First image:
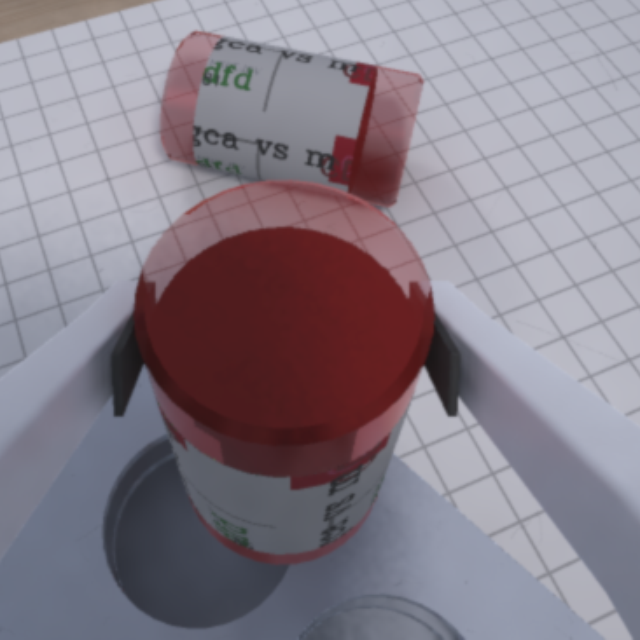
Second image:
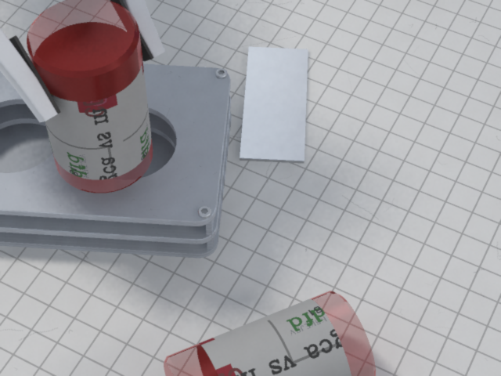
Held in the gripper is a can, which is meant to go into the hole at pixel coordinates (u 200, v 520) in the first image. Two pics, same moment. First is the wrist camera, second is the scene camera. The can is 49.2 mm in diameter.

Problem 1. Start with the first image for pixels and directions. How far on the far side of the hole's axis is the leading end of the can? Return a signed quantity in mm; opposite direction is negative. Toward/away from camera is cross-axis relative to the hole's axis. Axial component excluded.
7.7
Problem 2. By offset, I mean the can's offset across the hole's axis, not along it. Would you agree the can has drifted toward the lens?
No
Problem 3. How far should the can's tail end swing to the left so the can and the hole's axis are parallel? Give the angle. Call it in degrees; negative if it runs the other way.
-1
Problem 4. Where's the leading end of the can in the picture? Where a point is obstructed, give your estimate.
[282, 462]
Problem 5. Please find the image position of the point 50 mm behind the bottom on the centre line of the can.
[283, 383]
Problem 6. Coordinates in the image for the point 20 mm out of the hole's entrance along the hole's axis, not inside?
[194, 498]
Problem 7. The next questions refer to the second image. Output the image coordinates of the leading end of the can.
[104, 156]
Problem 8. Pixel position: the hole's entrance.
[129, 141]
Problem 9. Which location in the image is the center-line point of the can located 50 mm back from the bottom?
[92, 89]
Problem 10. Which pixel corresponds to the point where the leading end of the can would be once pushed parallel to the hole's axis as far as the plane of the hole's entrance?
[107, 174]
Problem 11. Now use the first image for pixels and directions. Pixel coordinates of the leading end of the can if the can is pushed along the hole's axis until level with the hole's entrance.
[281, 479]
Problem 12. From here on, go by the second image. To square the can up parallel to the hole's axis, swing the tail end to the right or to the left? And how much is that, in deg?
0°
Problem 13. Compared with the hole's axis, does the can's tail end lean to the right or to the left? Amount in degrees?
0°
